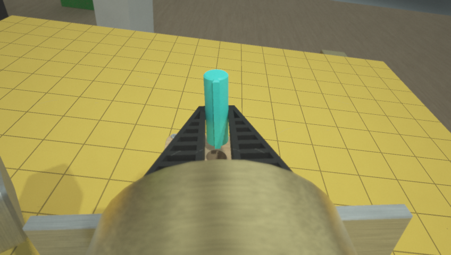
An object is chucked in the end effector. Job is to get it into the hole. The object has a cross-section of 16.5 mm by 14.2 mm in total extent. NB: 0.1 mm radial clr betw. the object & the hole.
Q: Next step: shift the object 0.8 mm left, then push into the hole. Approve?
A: No. That move goes the wrong way. Swing the object's upper end 7 degrees right and 3 degrees towards the camera, pivoting on its leading end. Move the object 0.8 mm right. Then guide it straight in.
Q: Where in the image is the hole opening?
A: [216, 157]
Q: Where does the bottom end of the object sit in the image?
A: [217, 140]
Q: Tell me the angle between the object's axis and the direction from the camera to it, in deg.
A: 53 degrees
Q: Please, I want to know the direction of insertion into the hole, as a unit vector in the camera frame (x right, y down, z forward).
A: [-0.11, 0.78, 0.61]
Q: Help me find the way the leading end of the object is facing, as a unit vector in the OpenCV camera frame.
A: [0.01, 0.83, 0.56]
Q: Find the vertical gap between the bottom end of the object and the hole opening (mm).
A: 15.0 mm
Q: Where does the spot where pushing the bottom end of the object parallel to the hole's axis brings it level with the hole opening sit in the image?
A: [215, 156]
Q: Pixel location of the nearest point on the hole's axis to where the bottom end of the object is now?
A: [218, 141]
